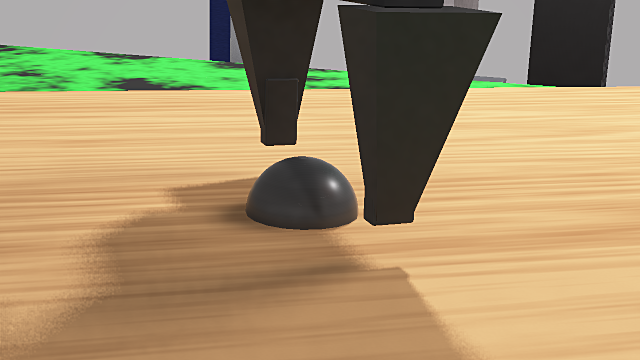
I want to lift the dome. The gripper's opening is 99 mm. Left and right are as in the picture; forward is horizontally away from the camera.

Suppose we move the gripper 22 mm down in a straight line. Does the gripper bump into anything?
Yes.
